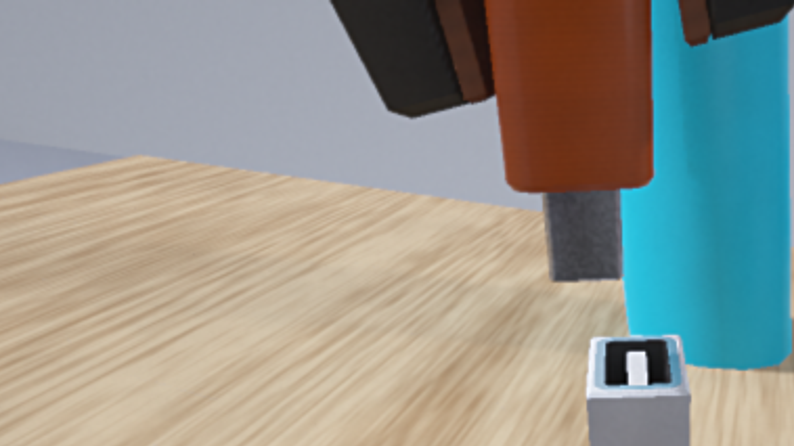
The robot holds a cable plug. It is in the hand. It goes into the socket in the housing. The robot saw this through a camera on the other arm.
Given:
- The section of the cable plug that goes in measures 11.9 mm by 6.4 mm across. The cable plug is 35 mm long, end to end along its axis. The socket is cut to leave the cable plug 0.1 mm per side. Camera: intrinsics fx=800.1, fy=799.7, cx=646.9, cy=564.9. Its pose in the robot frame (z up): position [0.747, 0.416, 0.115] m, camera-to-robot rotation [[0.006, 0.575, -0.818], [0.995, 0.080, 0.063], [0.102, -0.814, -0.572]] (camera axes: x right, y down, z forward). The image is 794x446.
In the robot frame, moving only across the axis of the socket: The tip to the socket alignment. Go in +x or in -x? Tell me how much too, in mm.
2.8 mm -x
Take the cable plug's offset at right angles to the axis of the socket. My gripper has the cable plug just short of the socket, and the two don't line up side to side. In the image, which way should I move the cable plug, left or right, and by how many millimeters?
Right, 4.5 mm
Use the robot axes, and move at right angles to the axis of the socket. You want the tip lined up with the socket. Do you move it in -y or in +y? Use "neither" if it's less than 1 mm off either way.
+y
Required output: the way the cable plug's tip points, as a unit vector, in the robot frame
[-0.02, 0.12, -0.99]
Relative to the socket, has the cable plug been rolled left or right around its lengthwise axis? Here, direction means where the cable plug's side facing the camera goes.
right
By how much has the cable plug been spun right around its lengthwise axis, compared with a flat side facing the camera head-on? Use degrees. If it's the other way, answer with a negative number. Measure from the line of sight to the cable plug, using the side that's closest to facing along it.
0
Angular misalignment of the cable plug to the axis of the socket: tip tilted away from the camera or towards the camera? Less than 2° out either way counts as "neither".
neither
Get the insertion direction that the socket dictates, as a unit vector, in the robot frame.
[-0.02, 0.12, -0.99]
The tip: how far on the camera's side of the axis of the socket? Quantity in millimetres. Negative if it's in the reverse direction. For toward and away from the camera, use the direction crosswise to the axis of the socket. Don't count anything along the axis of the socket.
2.6
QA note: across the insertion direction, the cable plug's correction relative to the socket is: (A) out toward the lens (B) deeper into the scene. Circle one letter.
B
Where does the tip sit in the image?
[585, 263]
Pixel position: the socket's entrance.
[637, 361]
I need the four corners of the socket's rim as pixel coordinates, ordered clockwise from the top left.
[605, 341], [666, 339], [672, 384], [603, 386]
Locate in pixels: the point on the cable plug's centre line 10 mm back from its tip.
[577, 140]
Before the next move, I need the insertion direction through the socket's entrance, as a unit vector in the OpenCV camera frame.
[0.02, 0.81, 0.59]
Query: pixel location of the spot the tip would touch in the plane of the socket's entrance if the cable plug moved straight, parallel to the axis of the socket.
[592, 373]
